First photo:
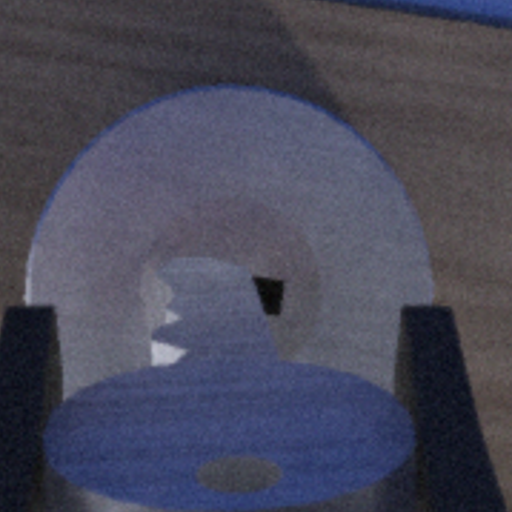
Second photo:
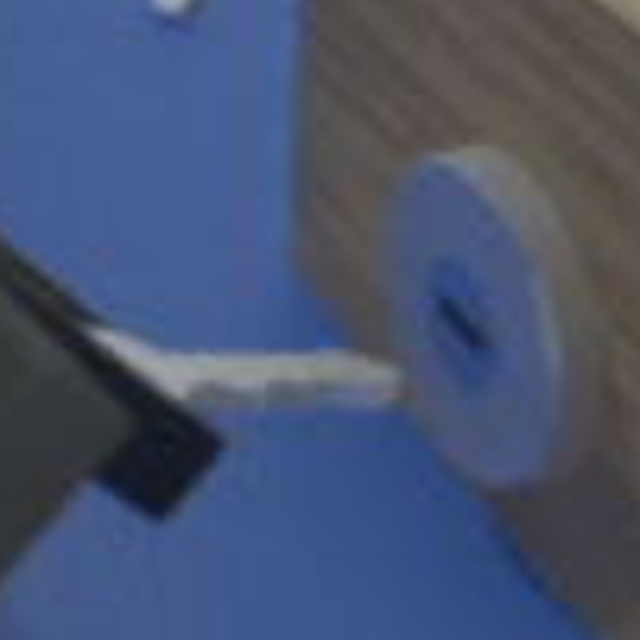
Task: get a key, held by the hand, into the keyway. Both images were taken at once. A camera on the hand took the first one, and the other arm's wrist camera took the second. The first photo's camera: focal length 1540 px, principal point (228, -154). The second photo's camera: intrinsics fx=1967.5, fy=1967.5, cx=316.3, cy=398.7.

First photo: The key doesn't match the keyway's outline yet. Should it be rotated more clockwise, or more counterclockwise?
It should be rotated more clockwise.
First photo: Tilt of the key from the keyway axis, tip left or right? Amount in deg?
left, 1°
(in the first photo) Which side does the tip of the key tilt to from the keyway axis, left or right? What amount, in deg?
left, 1°
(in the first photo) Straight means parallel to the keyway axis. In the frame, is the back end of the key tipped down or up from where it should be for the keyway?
down
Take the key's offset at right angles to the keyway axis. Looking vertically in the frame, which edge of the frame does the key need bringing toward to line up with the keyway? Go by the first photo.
The bottom edge
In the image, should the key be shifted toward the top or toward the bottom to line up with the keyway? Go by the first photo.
Toward the bottom
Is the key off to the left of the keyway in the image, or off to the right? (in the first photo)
It's off to the left.
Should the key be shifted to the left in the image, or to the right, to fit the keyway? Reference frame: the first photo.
It should be shifted to the right.
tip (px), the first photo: (190, 274)
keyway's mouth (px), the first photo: (231, 290)
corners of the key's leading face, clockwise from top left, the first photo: (173, 258), (206, 256), (207, 290), (174, 292)
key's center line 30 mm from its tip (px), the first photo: (228, 457)
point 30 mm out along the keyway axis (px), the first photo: (270, 311)
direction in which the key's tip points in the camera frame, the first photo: [-0.09, -0.03, 1.00]
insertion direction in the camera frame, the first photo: [-0.07, 0.24, 0.97]
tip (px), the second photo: (390, 383)
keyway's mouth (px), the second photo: (461, 325)
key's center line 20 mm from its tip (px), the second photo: (182, 386)
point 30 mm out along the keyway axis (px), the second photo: (153, 413)
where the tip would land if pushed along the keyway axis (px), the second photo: (481, 357)
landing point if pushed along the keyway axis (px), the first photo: (184, 271)
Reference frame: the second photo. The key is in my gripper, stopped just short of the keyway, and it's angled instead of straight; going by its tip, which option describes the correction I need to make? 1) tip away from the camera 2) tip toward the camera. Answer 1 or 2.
2
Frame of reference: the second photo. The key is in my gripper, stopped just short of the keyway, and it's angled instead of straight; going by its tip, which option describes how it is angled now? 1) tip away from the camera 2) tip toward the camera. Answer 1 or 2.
1
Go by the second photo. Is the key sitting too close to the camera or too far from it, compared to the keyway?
Too close
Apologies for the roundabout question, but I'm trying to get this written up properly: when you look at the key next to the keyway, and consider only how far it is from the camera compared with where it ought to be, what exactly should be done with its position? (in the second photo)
Move it farther from the camera
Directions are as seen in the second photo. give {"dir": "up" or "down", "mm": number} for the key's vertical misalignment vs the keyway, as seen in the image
{"dir": "down", "mm": 3}
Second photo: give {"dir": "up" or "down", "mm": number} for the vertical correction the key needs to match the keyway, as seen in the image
{"dir": "up", "mm": 3}
